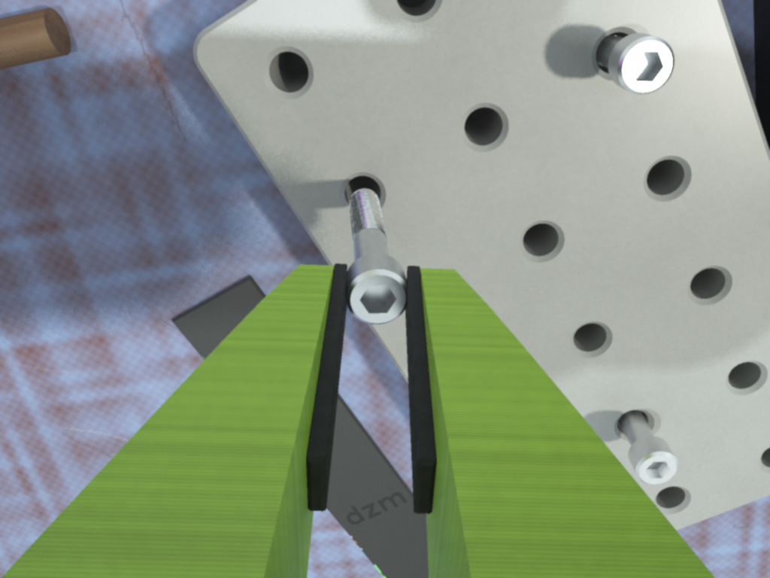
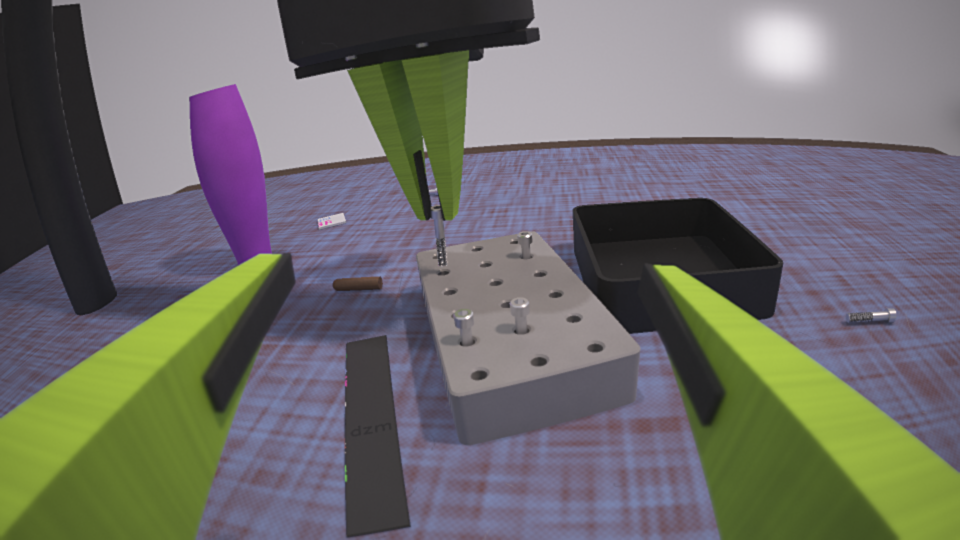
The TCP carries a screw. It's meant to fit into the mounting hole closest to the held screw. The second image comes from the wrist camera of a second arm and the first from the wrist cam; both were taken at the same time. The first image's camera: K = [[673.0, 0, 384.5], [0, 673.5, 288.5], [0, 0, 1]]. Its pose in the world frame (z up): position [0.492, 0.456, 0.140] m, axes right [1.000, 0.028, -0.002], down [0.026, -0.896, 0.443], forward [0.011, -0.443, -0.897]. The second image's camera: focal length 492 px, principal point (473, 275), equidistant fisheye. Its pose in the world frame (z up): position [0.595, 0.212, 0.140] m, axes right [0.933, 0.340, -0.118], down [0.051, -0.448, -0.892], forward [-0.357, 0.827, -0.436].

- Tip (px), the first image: (364, 202)
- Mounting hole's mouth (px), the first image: (362, 195)
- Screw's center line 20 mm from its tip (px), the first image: (371, 256)
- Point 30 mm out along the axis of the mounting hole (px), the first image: (355, 269)
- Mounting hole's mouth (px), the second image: (443, 272)
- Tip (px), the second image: (442, 264)
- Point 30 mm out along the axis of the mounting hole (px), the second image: (434, 218)
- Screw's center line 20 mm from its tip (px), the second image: (439, 229)
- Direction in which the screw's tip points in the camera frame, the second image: [0.05, 0.87, 0.50]
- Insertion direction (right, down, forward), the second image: [0.12, 0.89, 0.44]
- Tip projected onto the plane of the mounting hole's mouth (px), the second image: (444, 272)
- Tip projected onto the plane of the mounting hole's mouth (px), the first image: (364, 193)
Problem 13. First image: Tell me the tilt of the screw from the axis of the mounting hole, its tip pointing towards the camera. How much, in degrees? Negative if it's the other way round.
+2
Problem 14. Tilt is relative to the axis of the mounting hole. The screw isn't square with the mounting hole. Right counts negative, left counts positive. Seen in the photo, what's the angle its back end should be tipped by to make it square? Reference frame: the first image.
5°
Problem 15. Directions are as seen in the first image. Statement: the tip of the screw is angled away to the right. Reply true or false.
false
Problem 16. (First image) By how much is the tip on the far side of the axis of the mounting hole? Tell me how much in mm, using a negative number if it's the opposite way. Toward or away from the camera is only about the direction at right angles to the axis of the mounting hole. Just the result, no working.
-0.3
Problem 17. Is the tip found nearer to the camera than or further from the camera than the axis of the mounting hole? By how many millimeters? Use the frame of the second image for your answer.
0.0 mm
